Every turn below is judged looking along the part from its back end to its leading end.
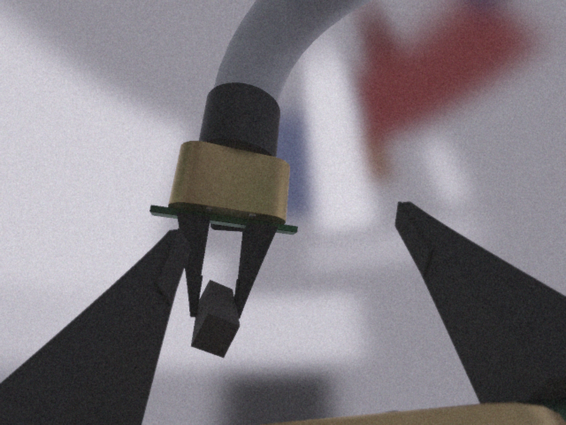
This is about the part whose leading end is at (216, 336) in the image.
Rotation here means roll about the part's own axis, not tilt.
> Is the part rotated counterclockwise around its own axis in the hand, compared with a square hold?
yes
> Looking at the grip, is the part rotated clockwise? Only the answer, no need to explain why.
no
